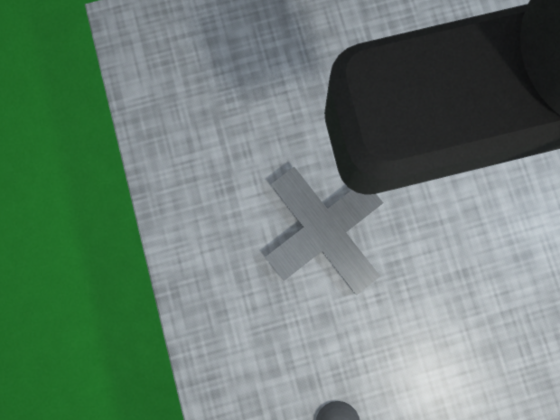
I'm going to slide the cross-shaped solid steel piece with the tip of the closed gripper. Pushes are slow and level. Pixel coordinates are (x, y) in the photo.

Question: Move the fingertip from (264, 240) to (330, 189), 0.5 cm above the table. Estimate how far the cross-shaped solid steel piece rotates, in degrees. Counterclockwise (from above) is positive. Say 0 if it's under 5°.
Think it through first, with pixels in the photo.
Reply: In the photo, it goes mostly right.
The center of mass is at (324, 230).
The push's line passes above the center of mass.
Pushing right, above the center of mass, turns it clockwise.
Answer: -41
